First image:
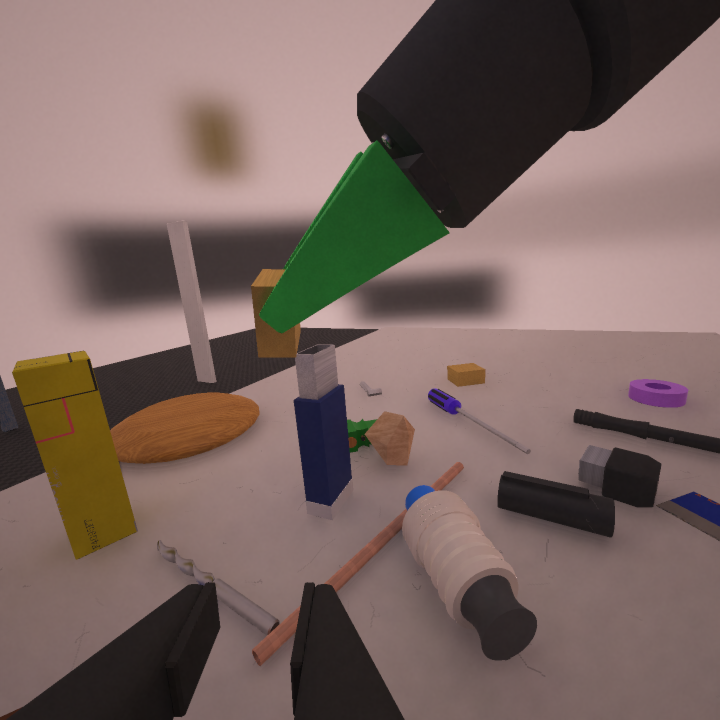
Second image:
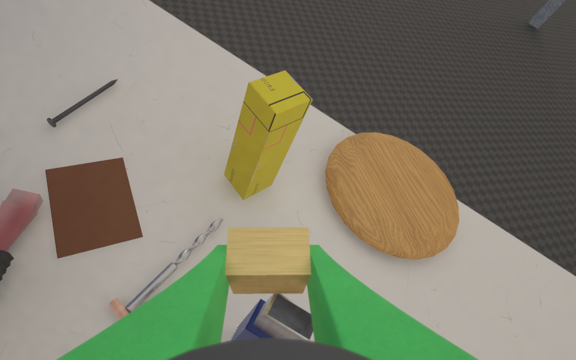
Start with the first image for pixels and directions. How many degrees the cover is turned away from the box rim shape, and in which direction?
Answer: 28° counterclockwise
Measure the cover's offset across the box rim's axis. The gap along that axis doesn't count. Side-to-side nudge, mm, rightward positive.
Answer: 16 mm
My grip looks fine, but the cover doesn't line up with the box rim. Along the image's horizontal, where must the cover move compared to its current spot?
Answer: To the right of it.
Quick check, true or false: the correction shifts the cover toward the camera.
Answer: False
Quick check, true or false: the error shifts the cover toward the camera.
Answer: True
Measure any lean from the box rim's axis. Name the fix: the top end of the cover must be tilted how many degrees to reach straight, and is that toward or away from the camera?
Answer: 14 degrees away from the camera
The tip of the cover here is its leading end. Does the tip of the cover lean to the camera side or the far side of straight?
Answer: It leans to the far side, by 14°.
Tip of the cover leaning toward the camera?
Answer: No
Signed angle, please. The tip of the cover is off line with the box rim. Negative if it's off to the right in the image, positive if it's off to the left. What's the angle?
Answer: 4°
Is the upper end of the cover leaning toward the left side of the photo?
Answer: No
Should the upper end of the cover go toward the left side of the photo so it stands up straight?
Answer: Yes
